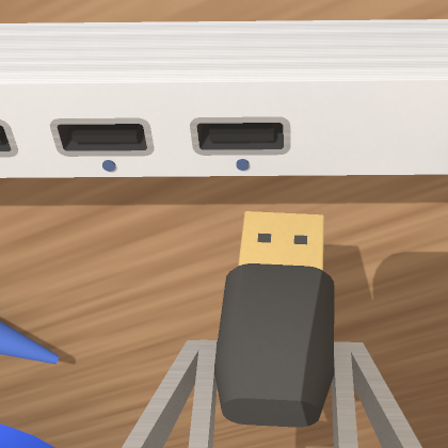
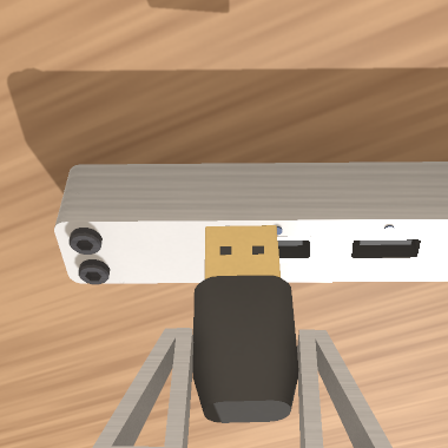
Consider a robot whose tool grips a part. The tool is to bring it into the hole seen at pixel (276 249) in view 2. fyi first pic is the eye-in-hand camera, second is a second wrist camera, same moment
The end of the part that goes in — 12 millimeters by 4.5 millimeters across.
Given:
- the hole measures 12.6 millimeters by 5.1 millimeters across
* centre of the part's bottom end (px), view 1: (284, 222)
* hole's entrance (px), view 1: (240, 136)
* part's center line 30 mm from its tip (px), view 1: (272, 388)
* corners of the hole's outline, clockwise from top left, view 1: (196, 123), (283, 122), (283, 149), (199, 150)
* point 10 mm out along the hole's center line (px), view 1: (237, 182)
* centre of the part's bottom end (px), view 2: (240, 233)
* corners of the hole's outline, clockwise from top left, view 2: (242, 240), (310, 240), (309, 258), (243, 258)
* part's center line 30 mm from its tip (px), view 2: (246, 389)
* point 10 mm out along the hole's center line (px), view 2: (277, 291)
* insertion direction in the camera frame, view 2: [0.00, -0.74, 0.68]
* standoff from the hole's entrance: 6.7 mm
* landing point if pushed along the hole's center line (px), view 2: (241, 206)
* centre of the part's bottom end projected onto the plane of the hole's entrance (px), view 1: (284, 192)
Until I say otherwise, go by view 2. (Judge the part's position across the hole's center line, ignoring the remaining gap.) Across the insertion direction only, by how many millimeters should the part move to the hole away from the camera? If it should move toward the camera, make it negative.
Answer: +11.3 mm
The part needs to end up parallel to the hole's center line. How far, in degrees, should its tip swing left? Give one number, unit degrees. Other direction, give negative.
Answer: -2.5
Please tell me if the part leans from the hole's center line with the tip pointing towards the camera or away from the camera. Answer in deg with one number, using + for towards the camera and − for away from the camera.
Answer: +1.1
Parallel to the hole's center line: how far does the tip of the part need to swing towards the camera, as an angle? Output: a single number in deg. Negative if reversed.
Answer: -1.1
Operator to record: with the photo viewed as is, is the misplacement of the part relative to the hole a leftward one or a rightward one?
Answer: Leftward
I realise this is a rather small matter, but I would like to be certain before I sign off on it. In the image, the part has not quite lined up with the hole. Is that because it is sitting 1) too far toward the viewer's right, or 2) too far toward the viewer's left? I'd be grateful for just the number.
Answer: 2
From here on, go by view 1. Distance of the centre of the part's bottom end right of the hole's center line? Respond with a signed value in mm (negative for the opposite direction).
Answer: +6.9
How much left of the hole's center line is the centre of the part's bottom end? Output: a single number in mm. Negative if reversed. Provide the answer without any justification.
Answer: -6.9
